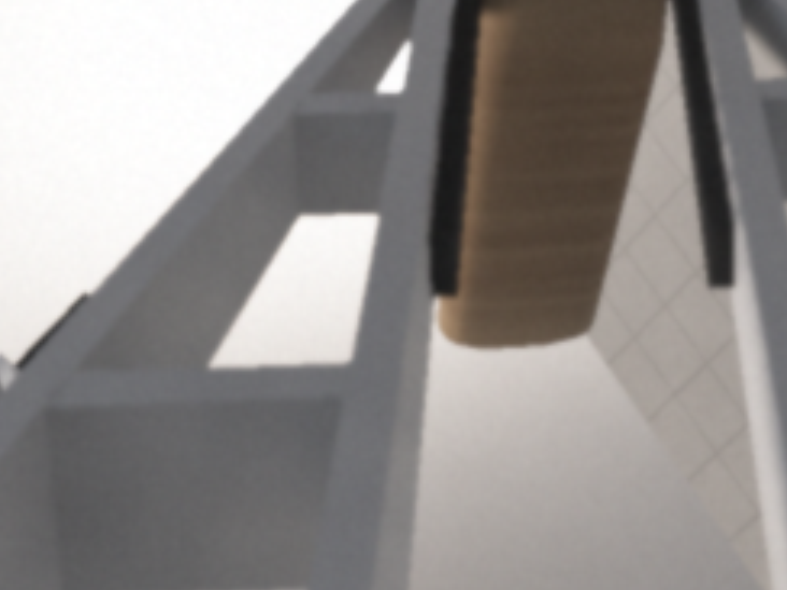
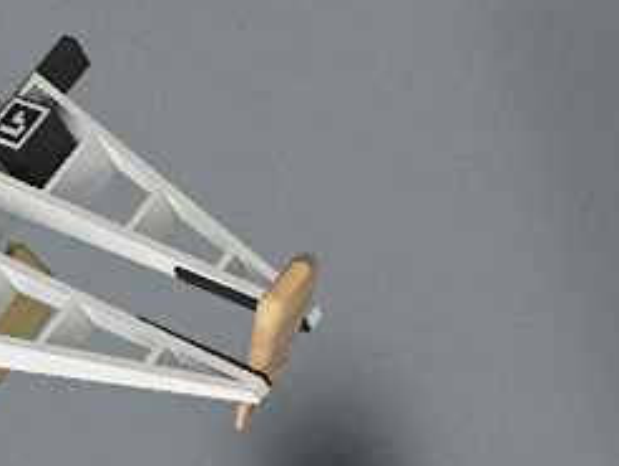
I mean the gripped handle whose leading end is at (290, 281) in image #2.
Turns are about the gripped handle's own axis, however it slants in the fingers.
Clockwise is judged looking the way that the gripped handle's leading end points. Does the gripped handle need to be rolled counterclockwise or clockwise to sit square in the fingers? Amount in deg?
clockwise, 5°

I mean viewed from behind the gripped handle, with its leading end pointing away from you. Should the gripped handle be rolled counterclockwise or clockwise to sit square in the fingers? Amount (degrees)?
clockwise, 5°

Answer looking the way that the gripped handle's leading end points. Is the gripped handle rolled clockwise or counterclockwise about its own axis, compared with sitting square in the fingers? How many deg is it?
counterclockwise, 5°
